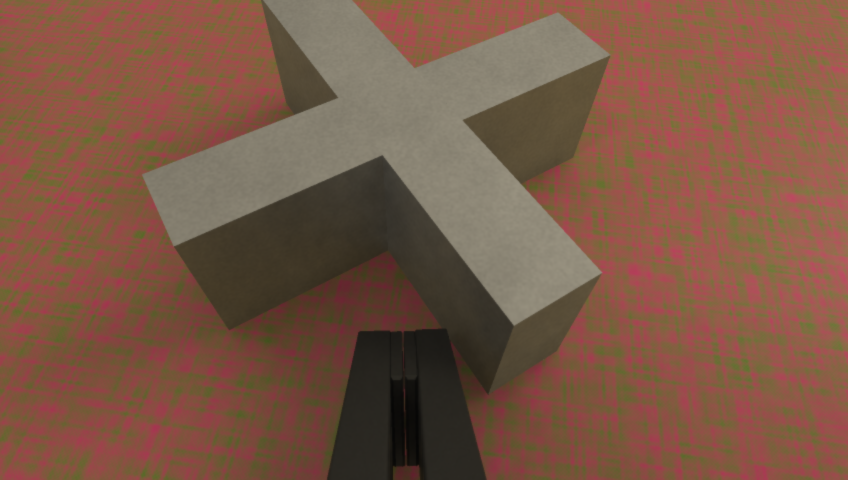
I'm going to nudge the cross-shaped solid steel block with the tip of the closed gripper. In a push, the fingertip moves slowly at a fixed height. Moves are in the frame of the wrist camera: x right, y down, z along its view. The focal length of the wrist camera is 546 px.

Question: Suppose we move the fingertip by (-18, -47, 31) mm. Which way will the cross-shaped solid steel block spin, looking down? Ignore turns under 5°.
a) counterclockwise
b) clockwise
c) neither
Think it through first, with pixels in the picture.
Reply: The push goes from (403, 372) to (335, 152).
In the picture, it goes mostly up.
The center of mass is at (400, 164). Projected to the push's height, it's at (401, 184).
The push's line passes left of the center of mass.
Pushing up, left of the center of mass, turns it clockwise.
Answer: b

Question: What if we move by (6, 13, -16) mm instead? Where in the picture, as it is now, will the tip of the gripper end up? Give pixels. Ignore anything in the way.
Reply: (439, 476)

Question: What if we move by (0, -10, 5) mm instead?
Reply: (404, 316)
